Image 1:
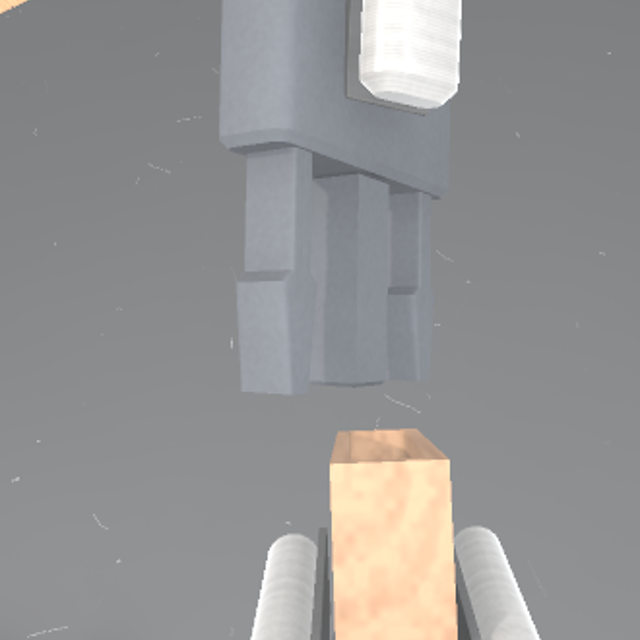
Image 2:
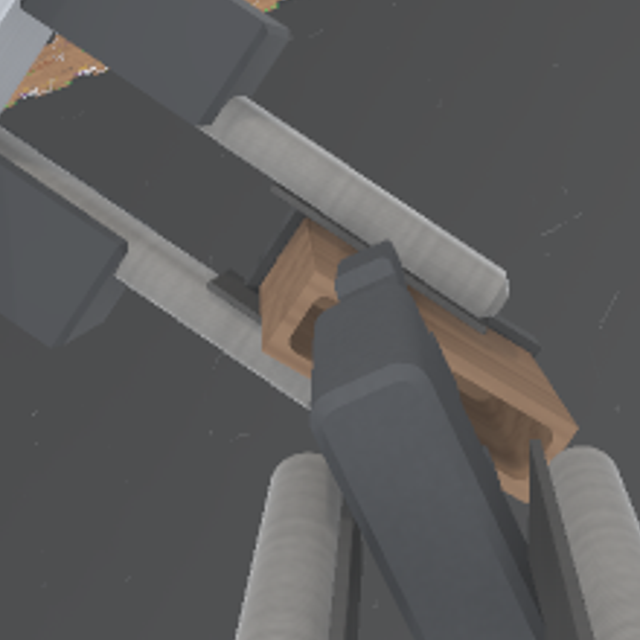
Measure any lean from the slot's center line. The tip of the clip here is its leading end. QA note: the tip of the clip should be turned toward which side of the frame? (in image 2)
Left
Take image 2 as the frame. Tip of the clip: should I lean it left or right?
Left.
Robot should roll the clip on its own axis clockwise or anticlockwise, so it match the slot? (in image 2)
anticlockwise
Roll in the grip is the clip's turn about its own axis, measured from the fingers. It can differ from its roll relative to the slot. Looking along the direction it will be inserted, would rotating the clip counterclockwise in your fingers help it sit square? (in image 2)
No
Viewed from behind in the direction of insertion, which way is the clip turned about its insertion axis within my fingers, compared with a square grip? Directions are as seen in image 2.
Anticlockwise
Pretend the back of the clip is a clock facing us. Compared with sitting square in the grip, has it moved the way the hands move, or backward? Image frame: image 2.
It has moved backward, 23°.
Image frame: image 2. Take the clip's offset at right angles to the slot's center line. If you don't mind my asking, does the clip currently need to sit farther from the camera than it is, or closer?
farther
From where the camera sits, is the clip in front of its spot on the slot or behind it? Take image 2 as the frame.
in front
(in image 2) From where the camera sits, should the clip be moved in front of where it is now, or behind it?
behind
